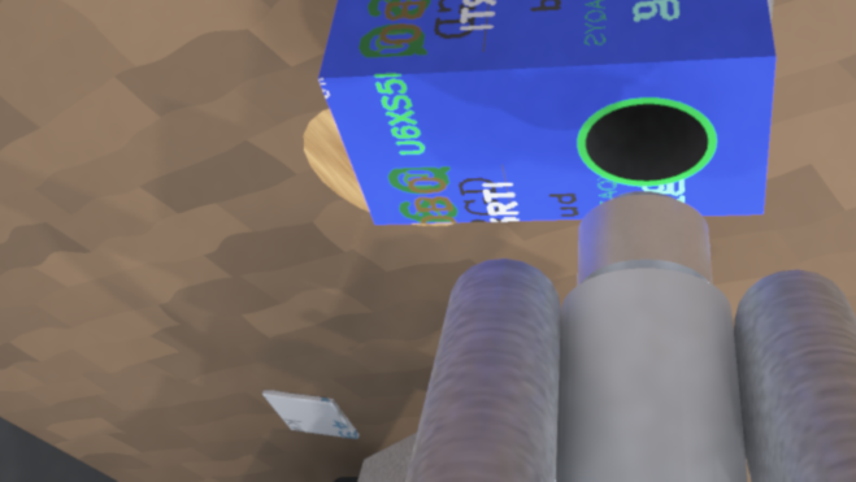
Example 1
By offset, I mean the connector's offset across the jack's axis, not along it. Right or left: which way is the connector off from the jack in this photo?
It's off to the left.
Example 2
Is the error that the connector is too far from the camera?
No
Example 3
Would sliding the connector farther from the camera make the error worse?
No
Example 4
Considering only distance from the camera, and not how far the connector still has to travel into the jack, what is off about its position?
It is too close to the camera
